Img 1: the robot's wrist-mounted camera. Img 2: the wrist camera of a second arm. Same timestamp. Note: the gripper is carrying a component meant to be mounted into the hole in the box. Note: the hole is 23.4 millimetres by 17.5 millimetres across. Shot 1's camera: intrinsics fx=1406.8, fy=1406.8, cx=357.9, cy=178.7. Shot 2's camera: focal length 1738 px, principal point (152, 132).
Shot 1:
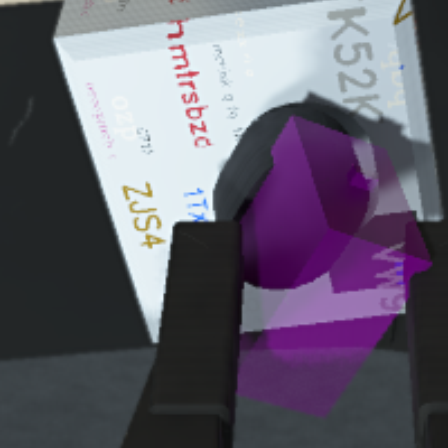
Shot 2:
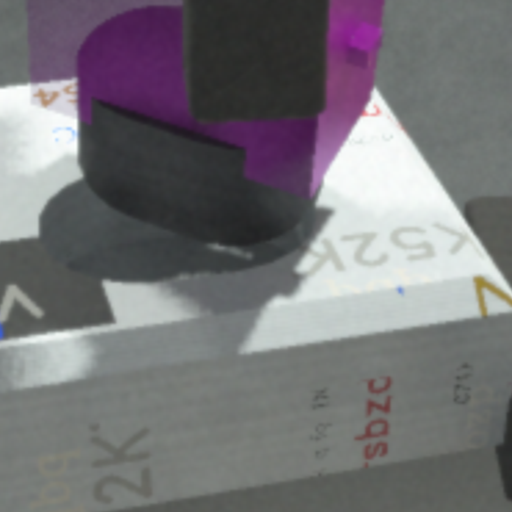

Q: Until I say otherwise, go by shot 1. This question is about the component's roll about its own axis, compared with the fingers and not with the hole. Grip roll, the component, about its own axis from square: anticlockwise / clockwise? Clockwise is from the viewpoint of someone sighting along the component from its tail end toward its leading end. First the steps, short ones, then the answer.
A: Across its leading end, its midline runs from (230, 154) to (329, 189)
Square in the fingers, that would run from (224, 178) to (336, 165)
So it's rolled about 29° clockwise
So: Clockwise
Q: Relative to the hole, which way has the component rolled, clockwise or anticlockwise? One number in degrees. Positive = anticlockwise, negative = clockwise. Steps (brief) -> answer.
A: Across its leading end, its midline runs from (230, 154) to (329, 189)
Matched to the hole, that would run from (225, 186) to (336, 158)
So it's rolled about 39° clockwise
So: -39
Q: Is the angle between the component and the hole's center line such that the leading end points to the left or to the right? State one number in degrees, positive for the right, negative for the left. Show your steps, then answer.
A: Leading end at (281, 172)
30 mm back along its center line: (326, 326)
If it were straight, that would be at (274, 334)
The difference has a component of 51.4 px to the right
At about 9.03 px/mm, that's 51.4 / 9.03 = 5.7 mm
Its tail end leans asin(5.7 / 30) = 11° that way, so its leading end points to the left
So: -11
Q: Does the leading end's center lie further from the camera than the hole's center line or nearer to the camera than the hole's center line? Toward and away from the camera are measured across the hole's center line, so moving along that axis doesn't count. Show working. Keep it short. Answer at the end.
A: Shot 1: leading end at (281, 172), hole at (308, 176)
Shot 2: leading end at (198, 173), hole at (177, 216)
Let g be the gap along the axis, d the offset away from shot 1's camera, and s the offset to the right in shot 1
s ≈ -3.6 mm
In shot 1 it looks -0.5 mm out along the axis: 0.6 g + 0.8 d + 0.01 s = -0.5
In shot 2 it looks 3.6 mm out along the axis: 0.83 g - 0.01 d - 0.56 s = 3.6
Solving: g = 1.9 mm, d = -2.0 mm
So: Nearer
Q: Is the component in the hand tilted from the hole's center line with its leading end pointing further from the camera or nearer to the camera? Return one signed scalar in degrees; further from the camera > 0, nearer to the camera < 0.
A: +2
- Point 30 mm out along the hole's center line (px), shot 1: (306, 336)
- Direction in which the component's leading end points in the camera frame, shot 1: [-0.21, -0.57, 0.79]
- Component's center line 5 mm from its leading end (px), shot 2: (200, 129)
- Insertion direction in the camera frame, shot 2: [0.02, 0.86, 0.52]
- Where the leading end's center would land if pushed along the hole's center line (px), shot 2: (199, 192)
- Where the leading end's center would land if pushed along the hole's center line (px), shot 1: (281, 163)
